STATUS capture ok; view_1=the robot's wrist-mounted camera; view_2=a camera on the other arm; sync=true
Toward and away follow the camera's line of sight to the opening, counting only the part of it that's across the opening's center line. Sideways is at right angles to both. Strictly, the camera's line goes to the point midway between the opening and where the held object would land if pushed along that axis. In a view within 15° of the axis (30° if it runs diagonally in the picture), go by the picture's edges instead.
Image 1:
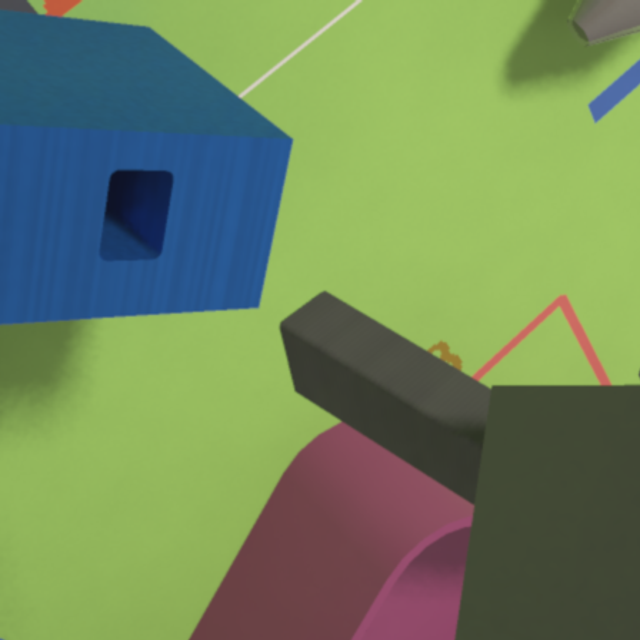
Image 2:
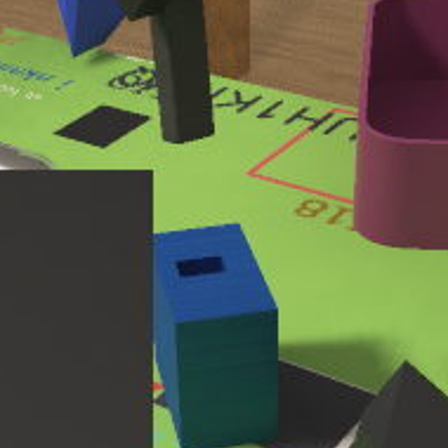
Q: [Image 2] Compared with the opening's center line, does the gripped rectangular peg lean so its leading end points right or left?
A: right

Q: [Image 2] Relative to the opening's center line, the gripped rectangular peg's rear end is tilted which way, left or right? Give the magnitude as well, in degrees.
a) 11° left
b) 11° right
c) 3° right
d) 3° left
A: d

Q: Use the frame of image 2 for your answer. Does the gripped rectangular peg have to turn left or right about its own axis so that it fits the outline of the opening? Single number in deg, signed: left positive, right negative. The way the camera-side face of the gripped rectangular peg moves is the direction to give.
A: 26

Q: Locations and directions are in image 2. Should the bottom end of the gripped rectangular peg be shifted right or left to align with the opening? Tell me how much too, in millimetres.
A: right, 2 mm

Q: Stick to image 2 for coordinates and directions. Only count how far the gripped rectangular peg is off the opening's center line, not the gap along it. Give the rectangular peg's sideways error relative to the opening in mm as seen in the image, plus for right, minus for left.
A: -2 mm

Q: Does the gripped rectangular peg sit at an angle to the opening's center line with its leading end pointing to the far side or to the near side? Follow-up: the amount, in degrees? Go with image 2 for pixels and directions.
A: near side, 13°

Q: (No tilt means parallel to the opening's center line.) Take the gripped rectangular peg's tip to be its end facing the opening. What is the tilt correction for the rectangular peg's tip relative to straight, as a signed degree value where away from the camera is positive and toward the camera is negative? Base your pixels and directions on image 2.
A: +13°

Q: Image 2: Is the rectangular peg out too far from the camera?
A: Yes

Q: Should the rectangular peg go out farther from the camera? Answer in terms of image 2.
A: No
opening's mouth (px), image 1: (136, 216)
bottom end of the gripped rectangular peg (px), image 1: (307, 340)
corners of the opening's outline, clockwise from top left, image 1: (110, 169), (175, 170), (160, 259), (97, 261)
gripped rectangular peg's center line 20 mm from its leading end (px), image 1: (440, 421)
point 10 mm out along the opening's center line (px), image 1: (174, 251)
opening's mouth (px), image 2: (201, 266)
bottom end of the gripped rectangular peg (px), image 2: (188, 138)
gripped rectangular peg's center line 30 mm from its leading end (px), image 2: (176, 13)
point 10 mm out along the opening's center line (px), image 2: (199, 232)
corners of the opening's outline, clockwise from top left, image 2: (174, 261), (221, 255), (228, 271), (180, 277)
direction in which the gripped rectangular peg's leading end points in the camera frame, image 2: [0.10, 0.92, 0.38]
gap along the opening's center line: 35 mm
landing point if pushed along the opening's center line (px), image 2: (193, 260)
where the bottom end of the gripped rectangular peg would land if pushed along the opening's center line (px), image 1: (162, 206)
